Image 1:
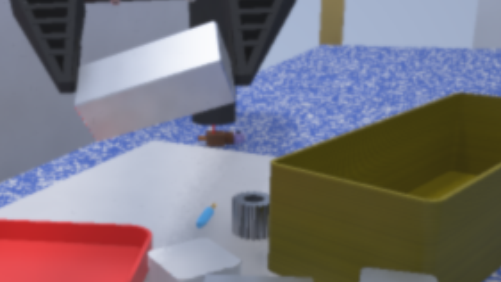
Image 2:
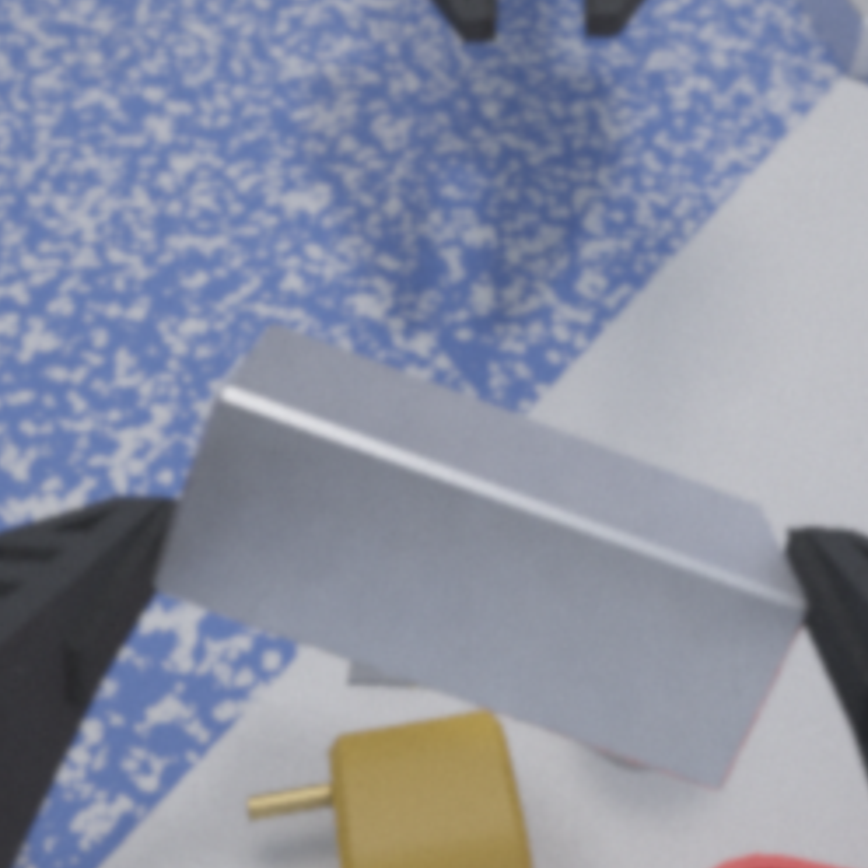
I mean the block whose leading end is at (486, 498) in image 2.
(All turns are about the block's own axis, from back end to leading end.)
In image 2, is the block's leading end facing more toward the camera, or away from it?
away
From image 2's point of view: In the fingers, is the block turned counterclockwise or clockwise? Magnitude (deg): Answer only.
clockwise, 18.8 degrees
